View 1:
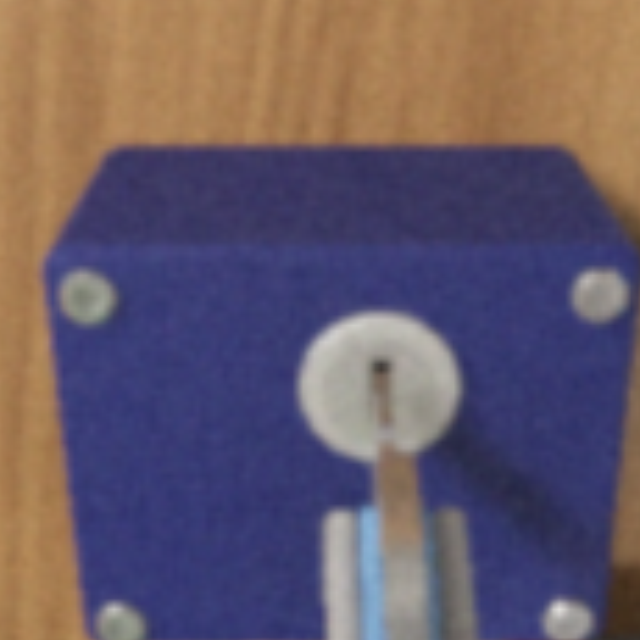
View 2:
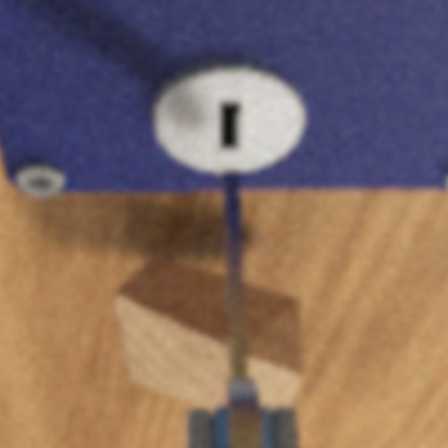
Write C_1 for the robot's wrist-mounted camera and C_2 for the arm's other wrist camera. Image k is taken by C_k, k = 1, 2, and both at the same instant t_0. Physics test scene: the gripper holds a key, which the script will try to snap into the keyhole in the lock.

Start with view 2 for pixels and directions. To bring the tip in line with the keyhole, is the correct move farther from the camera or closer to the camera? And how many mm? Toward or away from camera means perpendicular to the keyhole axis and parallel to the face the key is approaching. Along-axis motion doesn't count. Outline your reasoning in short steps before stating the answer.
View 2: tip at (230, 172), keyhole at (229, 125)
View 1: tip at (381, 391), keyhole at (380, 392)
Let g be the gap along the axis, d the offset away from view 2's camera, and s the offset to the right in view 2
s ≈ -0.1 mm
In view 2 it looks 5.8 mm out along the axis: 0.74 g + 0.67 d = 5.8
In view 1 it looks -0.1 mm out along the axis: 0.43 g - 0.9 d - 0.03 s = -0.1
Solving: g = 5.4 mm, d = 2.7 mm
Final answer: Closer, 2.7 mm
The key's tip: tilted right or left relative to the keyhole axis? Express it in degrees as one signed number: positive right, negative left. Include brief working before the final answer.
Tip at (230, 172)
30 mm back along its center line: (239, 378)
If it were straight, that would be at (237, 378)
The difference has a component of 1.5 px right
At about 8.75 px/mm, that's 1.5 / 8.75 = 0.2 mm
Its back end leans asin(0.2 / 30) = 0° that way
Final answer: 0
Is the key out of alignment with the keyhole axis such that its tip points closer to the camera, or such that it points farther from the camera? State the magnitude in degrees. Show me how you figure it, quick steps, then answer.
If it were straight, the key would be seen about 50° from end-on
It's seen about 50° from end-on
Its back end leans 50 - 50 = 0°
Final answer: 0 degrees
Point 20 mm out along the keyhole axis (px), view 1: (386, 471)
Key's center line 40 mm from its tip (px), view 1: (396, 583)
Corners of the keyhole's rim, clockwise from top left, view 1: (369, 358), (391, 358), (390, 424), (368, 425)
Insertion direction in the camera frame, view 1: [-0.03, -0.48, 0.88]
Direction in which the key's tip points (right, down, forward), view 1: [-0.02, -0.48, 0.88]
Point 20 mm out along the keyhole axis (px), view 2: (234, 253)
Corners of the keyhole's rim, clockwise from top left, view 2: (219, 101), (241, 101), (238, 148), (218, 148)
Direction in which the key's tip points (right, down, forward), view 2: [-0.03, -0.88, 0.48]
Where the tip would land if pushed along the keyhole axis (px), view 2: (229, 139)
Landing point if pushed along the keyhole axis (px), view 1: (380, 372)
